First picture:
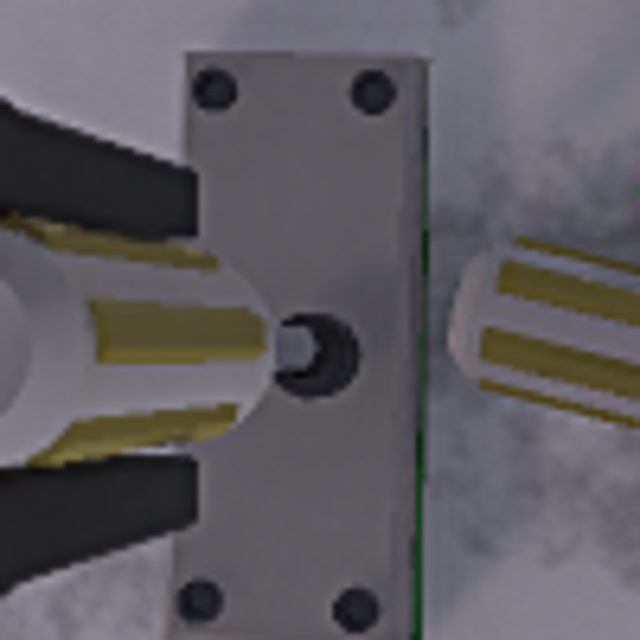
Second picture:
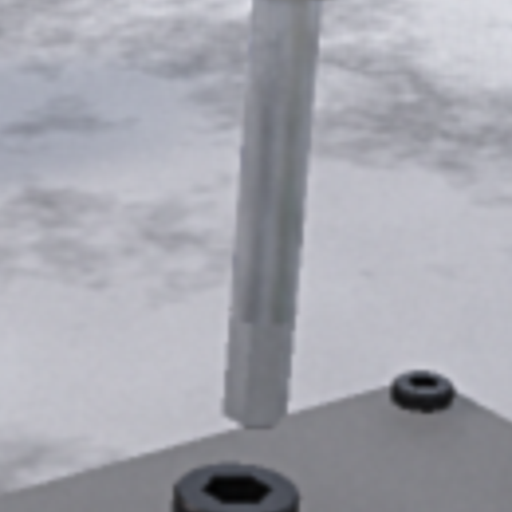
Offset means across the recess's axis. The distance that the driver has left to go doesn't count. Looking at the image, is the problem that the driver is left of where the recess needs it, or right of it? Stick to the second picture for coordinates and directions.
It's right of it.
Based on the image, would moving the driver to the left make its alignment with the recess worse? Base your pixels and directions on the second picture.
No
